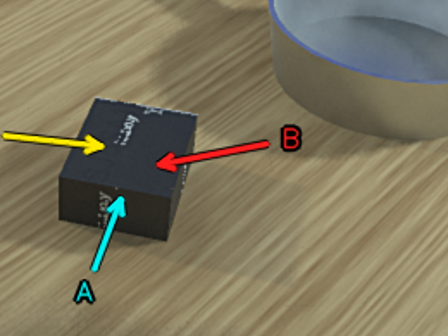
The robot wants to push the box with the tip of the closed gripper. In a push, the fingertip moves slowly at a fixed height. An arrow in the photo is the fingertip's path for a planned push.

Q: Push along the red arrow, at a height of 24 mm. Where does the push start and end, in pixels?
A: From (266, 143) to (159, 164)

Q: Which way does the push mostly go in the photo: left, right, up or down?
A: left

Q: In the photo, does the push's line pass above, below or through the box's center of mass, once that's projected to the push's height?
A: Below it

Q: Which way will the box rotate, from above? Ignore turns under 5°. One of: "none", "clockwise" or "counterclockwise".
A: clockwise
